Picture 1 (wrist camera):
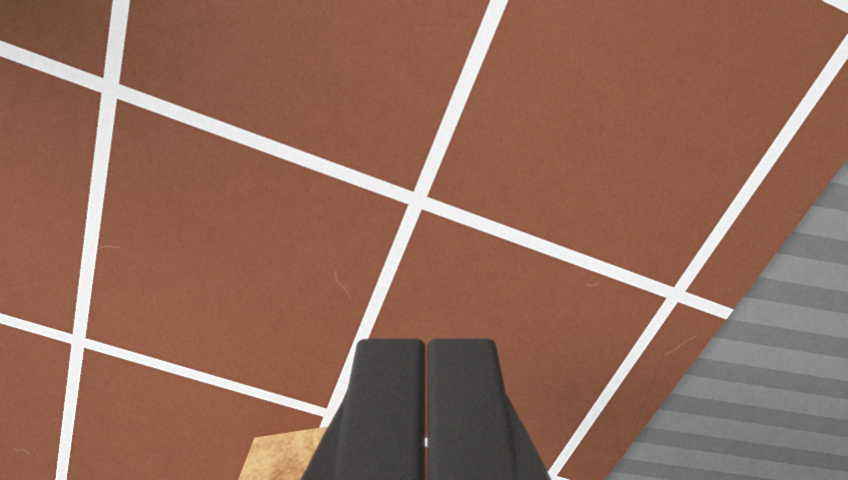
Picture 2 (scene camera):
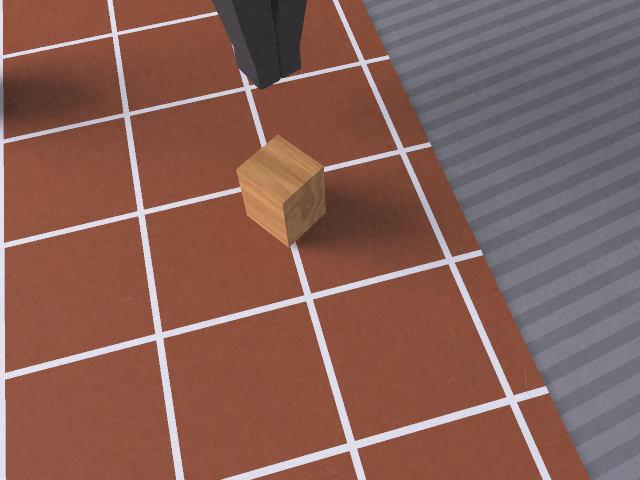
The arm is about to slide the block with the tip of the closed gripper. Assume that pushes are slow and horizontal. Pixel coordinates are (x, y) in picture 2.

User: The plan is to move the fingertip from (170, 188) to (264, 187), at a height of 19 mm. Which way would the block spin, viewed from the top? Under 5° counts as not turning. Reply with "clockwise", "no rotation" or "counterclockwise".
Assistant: no rotation
